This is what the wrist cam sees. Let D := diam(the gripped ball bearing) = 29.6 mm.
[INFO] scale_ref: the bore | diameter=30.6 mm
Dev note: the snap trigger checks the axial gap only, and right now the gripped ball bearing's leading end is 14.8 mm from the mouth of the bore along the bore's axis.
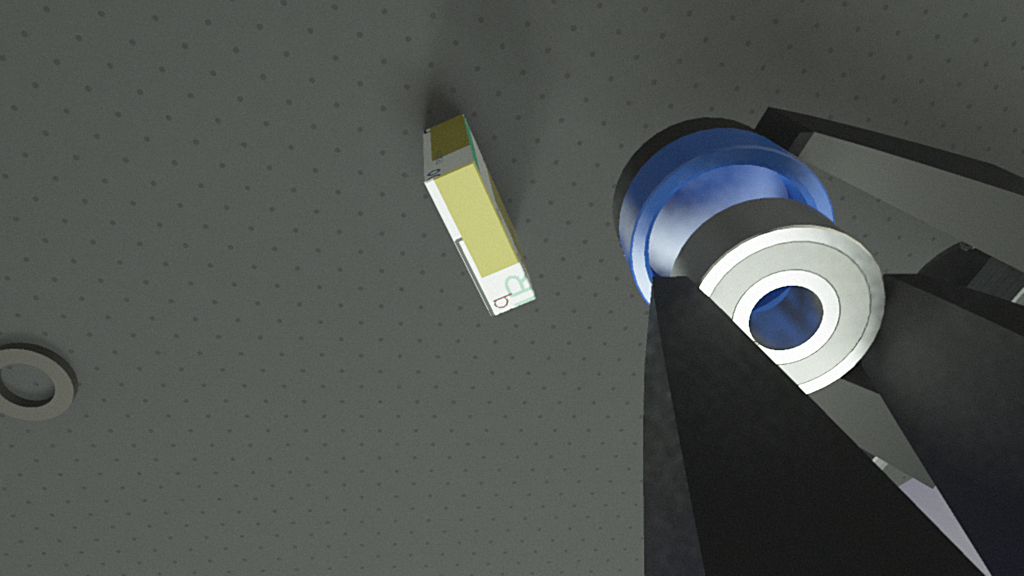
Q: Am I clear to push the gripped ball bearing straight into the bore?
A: Yes. It's lined up and straight, so guide it straight in.
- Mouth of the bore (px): (732, 246)
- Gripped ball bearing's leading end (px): (757, 282)
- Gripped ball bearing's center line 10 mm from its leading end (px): (779, 310)
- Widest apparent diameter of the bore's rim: 171 px
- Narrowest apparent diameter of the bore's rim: 145 px
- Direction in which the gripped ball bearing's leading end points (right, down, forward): [-0.01, -0.43, 0.90]
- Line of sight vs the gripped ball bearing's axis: 31.5°
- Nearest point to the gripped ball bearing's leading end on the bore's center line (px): (758, 280)
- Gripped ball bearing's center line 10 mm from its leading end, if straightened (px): (779, 310)
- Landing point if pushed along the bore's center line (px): (731, 248)
